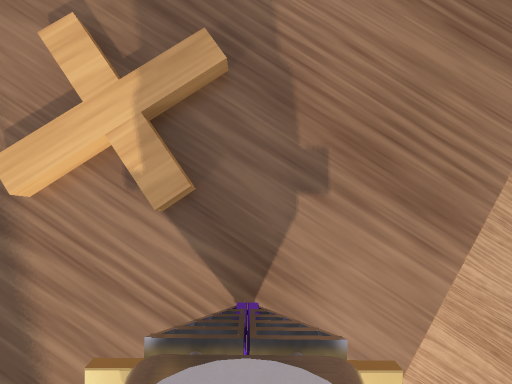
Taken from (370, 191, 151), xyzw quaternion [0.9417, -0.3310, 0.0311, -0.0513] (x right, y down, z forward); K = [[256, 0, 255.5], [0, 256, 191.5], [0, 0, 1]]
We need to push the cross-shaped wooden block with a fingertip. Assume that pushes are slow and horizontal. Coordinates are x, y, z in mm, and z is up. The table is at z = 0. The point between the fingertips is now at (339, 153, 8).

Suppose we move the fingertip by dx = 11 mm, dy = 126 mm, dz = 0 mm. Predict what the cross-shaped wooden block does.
It slides along with almost no turn.
